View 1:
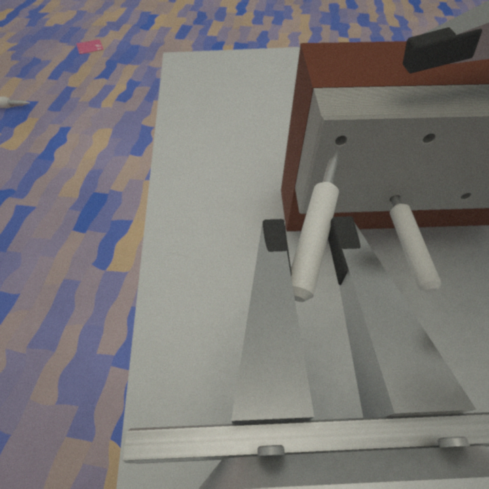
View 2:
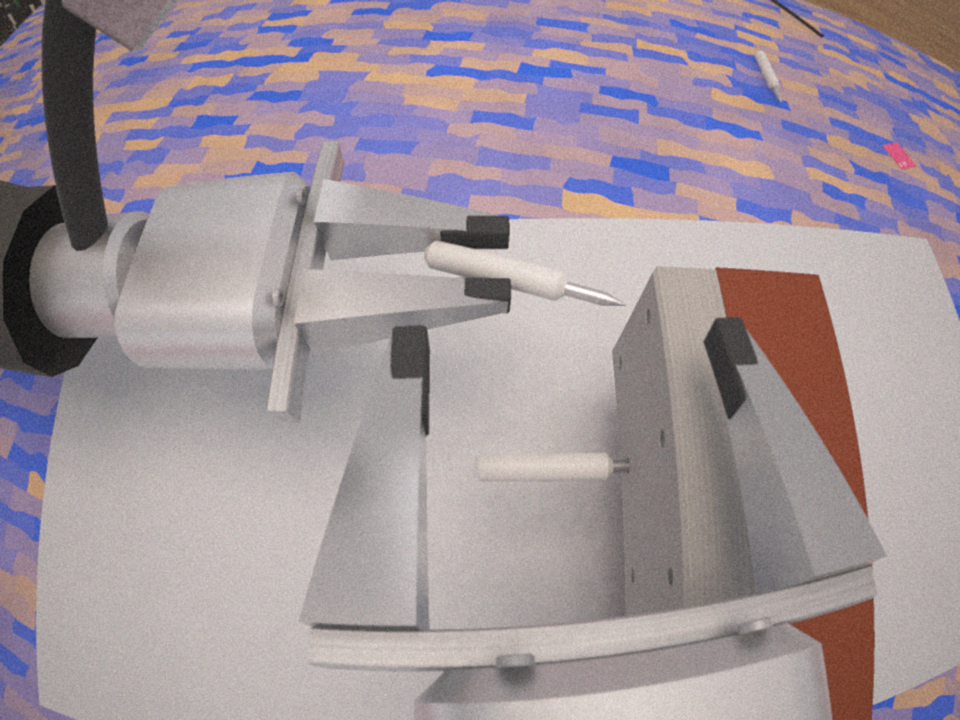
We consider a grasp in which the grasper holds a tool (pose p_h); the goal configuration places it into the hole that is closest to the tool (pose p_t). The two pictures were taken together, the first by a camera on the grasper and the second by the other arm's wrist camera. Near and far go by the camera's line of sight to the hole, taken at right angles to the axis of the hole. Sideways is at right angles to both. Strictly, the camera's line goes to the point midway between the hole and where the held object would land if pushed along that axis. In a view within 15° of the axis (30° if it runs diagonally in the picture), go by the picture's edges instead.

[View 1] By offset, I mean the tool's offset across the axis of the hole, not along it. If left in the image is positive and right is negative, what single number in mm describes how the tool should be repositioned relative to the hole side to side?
-2.4 mm
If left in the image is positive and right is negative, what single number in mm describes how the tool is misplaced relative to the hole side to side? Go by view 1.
+2.4 mm
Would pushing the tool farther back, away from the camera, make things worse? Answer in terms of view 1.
No
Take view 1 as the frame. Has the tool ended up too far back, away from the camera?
No
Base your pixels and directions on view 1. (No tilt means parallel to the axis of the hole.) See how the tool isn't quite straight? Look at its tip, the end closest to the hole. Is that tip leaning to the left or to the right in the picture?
Right
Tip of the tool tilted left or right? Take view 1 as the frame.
Right
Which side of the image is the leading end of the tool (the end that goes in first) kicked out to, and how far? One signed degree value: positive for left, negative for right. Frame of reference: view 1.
-21°
